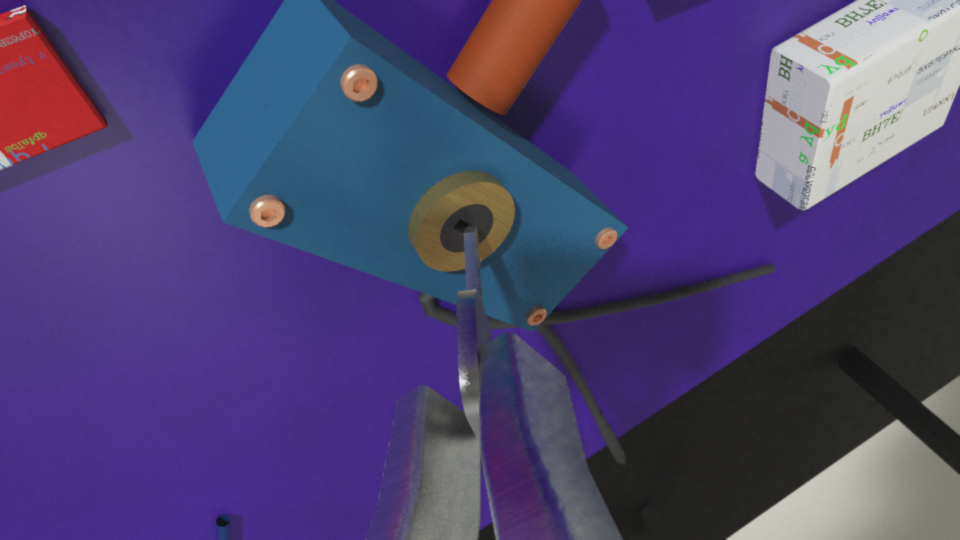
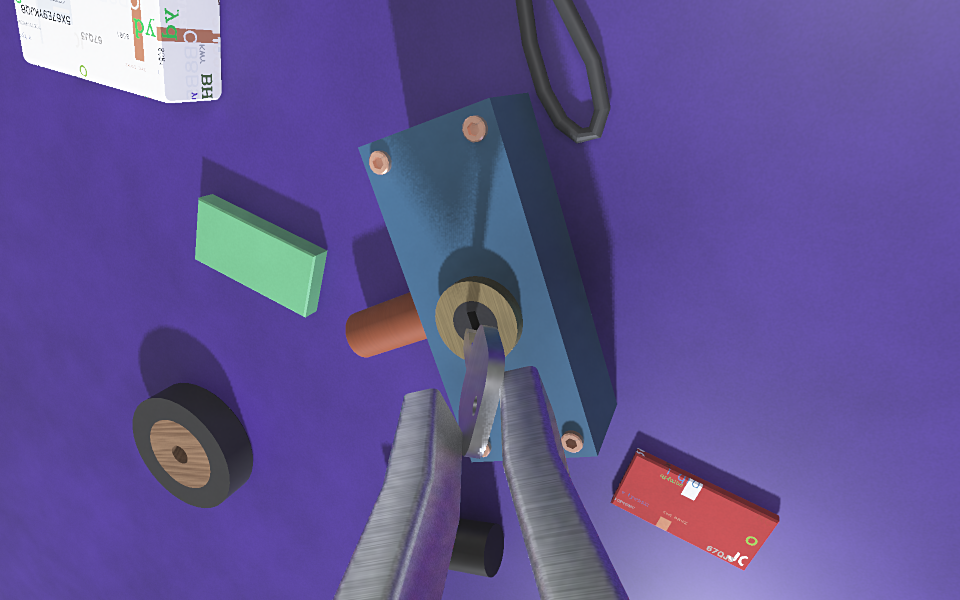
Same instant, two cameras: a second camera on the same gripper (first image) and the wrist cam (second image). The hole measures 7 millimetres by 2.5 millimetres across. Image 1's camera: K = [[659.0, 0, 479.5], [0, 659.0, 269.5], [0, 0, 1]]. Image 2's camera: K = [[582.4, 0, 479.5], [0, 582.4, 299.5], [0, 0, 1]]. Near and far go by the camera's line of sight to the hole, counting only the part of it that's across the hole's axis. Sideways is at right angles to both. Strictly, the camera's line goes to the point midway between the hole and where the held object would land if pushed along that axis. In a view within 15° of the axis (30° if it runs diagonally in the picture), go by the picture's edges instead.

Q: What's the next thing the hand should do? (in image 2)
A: Swing the grasped object's tail end 19° toward the top of the picture and 21° away from the viewer, pivoting on its leading end. Turn it 32° anticlockwise, as seen from its tail end. Shift the grasped object 1 mm toward the top of the picture and 2 mm toward the viewer. Then push it straight in.
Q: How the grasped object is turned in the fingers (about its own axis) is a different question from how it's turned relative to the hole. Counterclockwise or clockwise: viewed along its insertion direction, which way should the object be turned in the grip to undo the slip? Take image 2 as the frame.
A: It should be turned counterclockwise in the grip.
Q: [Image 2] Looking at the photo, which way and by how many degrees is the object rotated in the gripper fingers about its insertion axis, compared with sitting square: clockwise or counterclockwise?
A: clockwise, 31°
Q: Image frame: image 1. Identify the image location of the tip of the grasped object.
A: x=471, y=229
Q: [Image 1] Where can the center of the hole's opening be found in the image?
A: x=467, y=228
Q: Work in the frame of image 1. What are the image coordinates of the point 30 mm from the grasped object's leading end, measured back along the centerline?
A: x=478, y=362
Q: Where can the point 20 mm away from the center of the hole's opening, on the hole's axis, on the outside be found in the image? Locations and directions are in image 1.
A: x=513, y=289
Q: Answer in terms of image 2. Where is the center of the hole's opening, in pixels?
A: x=475, y=323
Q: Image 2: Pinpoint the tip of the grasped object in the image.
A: x=469, y=332
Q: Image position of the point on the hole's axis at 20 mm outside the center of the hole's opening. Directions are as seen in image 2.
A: x=441, y=356
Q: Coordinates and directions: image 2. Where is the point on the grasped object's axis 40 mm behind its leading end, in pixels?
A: x=483, y=413
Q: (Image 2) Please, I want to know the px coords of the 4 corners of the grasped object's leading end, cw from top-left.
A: x=466, y=328, x=474, y=329, x=472, y=336, x=464, y=335
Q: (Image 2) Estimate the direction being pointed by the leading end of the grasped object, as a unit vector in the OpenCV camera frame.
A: [-0.09, -0.34, 0.94]
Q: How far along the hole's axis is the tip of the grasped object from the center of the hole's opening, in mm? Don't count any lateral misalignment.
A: 2 mm
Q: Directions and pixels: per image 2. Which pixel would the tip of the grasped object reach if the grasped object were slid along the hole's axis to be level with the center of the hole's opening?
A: x=473, y=328
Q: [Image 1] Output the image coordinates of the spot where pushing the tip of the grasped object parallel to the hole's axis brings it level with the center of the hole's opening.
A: x=466, y=223
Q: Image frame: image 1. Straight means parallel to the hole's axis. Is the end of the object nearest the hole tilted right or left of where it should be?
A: right
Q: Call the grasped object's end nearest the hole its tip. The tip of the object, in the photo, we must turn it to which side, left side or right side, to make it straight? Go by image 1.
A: left
